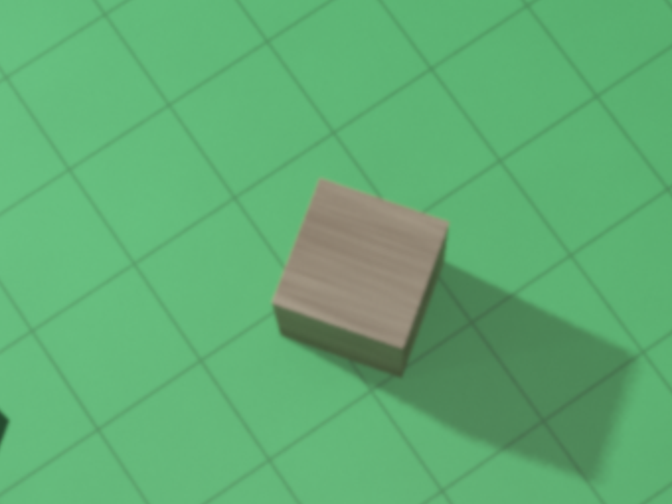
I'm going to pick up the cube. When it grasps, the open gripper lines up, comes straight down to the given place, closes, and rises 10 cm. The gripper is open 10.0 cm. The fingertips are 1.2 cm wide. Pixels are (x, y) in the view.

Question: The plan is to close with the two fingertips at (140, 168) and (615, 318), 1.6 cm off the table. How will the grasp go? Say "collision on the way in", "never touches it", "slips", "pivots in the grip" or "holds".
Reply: holds
